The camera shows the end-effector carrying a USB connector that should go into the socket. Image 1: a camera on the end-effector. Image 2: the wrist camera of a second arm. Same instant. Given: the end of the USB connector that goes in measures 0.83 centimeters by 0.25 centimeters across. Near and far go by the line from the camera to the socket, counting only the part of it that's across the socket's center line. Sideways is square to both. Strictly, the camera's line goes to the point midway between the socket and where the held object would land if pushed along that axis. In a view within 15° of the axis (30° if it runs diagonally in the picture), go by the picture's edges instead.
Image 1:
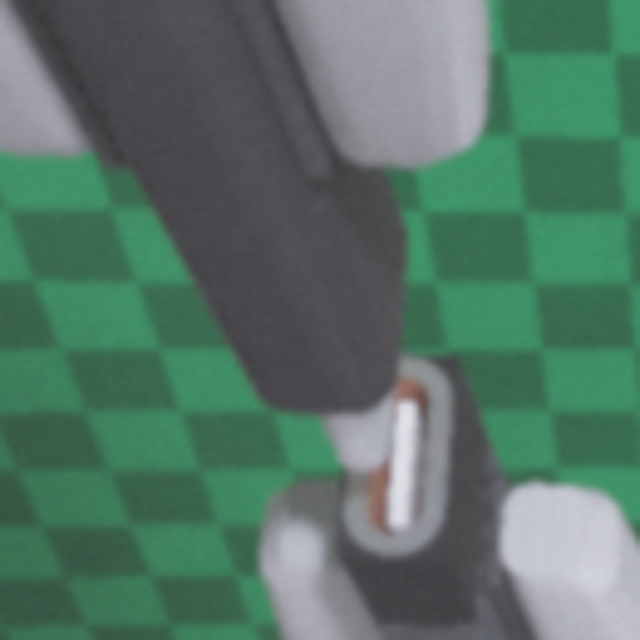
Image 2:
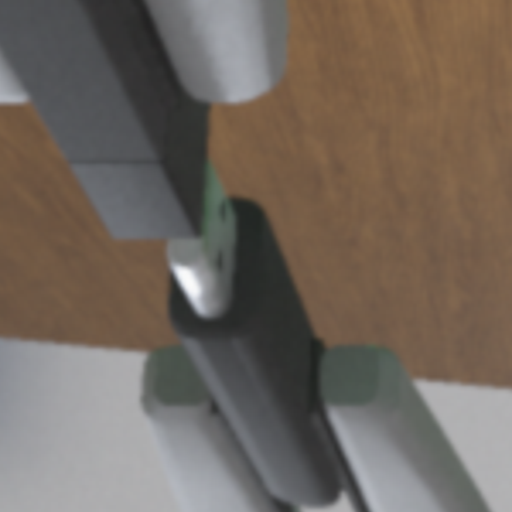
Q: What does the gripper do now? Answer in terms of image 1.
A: It's lined up and straight, so slide it straight in.
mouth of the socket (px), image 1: (398, 455)
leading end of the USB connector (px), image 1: (369, 393)
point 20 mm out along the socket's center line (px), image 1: (291, 224)
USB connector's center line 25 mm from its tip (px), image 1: (212, 50)
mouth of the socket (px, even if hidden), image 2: (162, 154)
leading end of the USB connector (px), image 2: (189, 208)
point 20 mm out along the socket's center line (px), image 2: (239, 310)
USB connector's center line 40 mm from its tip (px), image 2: (308, 450)
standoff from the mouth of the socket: 6 mm
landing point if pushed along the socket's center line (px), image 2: (162, 154)
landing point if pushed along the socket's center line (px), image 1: (398, 455)
